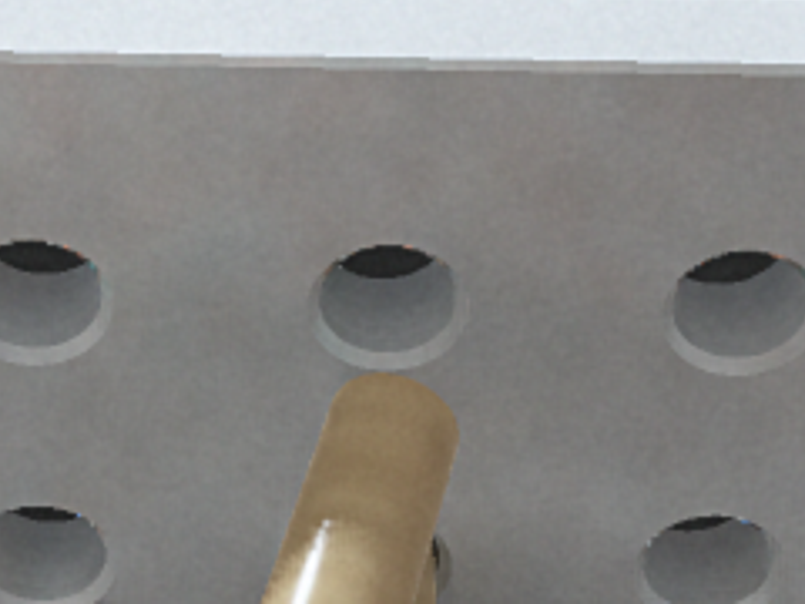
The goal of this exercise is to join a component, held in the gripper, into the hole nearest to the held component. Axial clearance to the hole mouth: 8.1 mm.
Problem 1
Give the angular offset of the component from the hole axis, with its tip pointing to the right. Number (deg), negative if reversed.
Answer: +15.0

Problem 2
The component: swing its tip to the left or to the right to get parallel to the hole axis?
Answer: left
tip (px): (394, 425)

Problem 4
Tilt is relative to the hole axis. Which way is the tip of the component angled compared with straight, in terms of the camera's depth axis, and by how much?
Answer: Away from the camera, 2.0°
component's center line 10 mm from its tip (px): (344, 583)
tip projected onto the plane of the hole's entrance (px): (388, 308)
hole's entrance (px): (388, 308)
